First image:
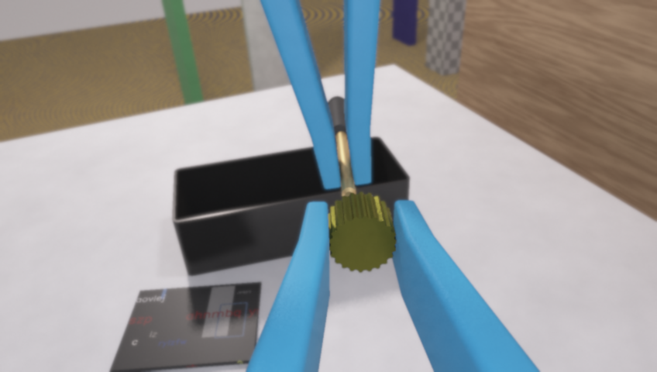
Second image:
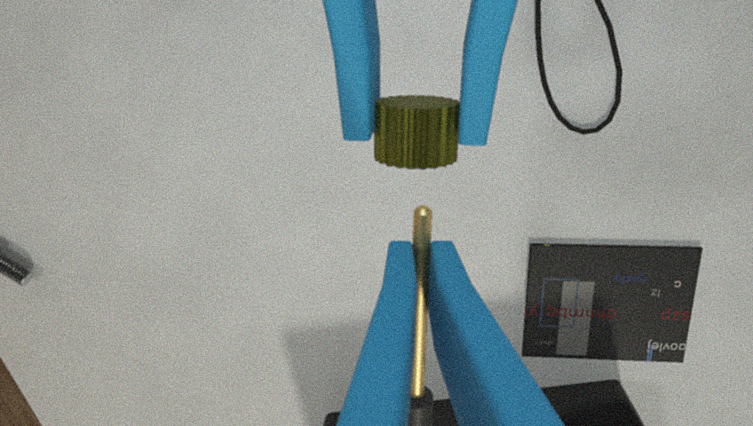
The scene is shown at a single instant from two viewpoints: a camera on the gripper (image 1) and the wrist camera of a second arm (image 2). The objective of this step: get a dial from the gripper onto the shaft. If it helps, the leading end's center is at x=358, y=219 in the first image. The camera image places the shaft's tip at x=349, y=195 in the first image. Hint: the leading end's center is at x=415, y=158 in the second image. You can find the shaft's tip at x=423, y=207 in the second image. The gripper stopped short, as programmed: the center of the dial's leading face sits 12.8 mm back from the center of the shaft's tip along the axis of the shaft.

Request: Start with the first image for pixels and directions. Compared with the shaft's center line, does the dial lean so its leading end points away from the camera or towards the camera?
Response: Towards
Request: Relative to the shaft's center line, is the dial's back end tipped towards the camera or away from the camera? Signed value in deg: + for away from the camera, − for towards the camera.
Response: 4
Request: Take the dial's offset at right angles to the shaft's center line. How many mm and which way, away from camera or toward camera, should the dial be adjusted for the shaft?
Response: 3 mm toward the camera.
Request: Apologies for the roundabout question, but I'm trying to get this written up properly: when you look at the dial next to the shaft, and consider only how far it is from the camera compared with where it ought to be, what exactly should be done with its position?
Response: Move it closer to the camera
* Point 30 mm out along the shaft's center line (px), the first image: x=354, y=238
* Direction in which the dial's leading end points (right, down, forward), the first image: [-0.03, -0.49, 0.87]
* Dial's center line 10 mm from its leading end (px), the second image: x=416, y=120
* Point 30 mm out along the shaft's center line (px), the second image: x=427, y=96
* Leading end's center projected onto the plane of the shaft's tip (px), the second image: x=414, y=202
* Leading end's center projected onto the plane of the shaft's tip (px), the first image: x=356, y=202
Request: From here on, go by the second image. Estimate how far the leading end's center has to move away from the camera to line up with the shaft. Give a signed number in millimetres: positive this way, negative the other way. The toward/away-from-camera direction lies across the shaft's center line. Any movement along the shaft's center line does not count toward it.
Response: -3
